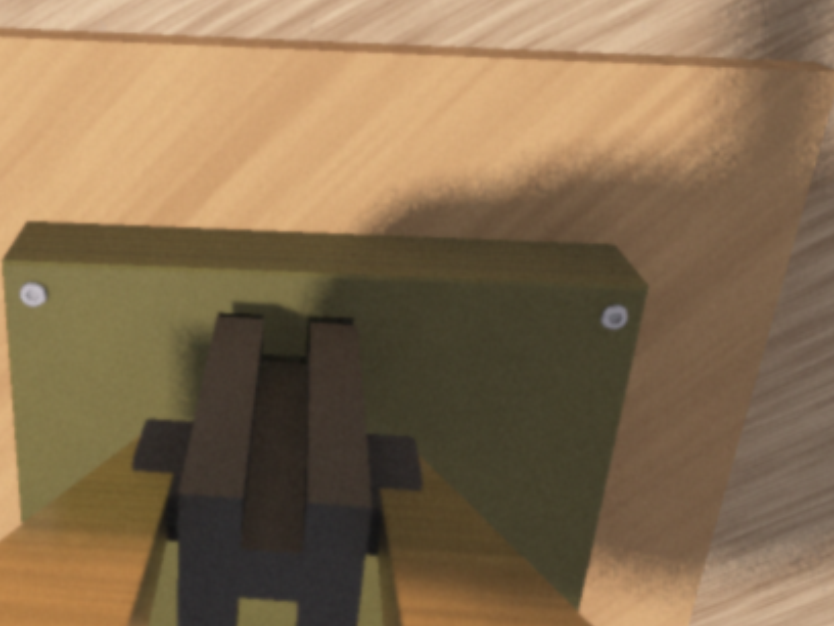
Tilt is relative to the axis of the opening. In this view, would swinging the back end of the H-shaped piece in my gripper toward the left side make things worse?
Yes

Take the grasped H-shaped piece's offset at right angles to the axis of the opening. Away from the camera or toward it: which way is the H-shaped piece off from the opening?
toward

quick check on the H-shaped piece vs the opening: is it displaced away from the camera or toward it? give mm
toward the camera, 3.1 mm

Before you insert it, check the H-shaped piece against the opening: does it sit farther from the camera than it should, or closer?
Closer
